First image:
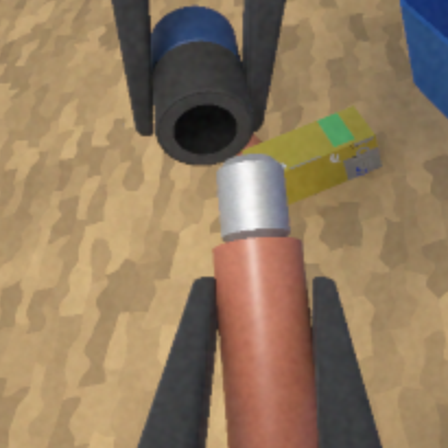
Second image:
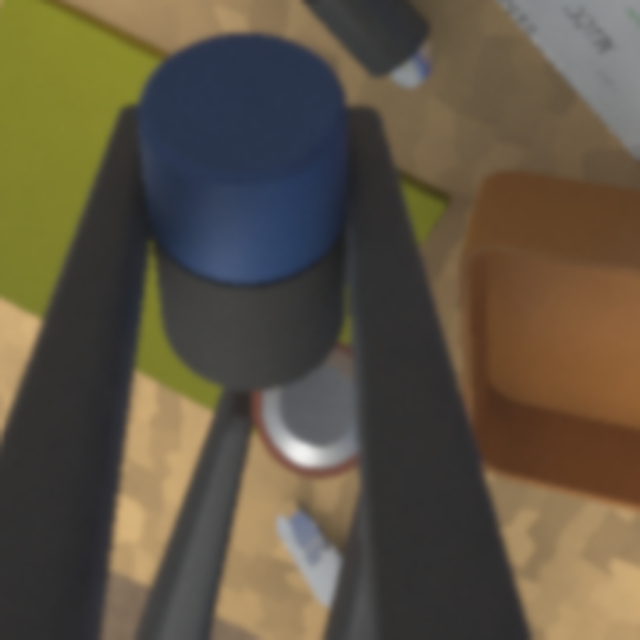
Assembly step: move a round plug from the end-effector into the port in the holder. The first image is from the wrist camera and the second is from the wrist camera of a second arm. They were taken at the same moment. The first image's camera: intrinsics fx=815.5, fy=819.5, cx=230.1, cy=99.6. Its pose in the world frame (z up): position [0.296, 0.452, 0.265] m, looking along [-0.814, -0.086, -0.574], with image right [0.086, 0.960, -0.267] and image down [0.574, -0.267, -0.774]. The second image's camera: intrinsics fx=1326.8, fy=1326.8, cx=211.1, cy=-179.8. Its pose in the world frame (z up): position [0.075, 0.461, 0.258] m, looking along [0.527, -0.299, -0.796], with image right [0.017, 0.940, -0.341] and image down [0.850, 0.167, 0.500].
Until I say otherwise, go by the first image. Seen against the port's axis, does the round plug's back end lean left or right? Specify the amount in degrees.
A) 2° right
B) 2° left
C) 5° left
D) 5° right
C
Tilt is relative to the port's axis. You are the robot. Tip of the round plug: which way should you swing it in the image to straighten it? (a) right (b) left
b
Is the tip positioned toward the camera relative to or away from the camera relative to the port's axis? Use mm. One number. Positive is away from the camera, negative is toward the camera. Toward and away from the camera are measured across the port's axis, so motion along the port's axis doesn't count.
-1
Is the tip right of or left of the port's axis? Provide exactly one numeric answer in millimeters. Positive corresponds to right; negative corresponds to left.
+6
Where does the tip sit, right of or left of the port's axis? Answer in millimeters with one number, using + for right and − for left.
+6
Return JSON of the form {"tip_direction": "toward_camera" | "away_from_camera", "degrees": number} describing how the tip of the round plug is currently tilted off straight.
{"tip_direction": "toward_camera", "degrees": 31}
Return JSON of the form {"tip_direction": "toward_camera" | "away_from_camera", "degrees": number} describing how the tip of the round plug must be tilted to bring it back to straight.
{"tip_direction": "away_from_camera", "degrees": 31}
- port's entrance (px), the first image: (205, 130)
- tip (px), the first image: (248, 161)
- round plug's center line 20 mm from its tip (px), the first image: (260, 284)
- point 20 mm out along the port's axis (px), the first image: (217, 211)
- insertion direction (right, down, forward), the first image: [-0.12, -0.60, 0.79]
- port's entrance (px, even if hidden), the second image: (253, 309)
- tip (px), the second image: (317, 404)
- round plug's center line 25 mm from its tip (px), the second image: (317, 406)
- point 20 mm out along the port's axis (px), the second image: (259, 429)
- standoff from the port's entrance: 11 mm
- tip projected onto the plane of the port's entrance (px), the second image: (317, 333)
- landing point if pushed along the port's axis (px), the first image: (239, 117)
